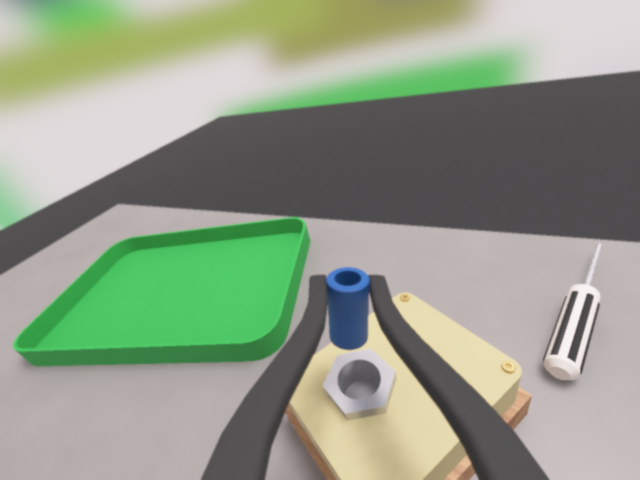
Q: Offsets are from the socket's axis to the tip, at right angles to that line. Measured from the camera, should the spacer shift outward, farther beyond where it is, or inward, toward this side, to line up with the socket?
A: Inward
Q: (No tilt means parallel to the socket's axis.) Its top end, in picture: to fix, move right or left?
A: left
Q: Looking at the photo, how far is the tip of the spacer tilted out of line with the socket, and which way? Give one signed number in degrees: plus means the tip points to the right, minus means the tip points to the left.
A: -10°
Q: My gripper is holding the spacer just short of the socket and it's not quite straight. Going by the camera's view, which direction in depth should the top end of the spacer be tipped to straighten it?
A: Toward the camera
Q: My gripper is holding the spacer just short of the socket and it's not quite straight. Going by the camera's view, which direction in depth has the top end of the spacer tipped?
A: Away from the camera
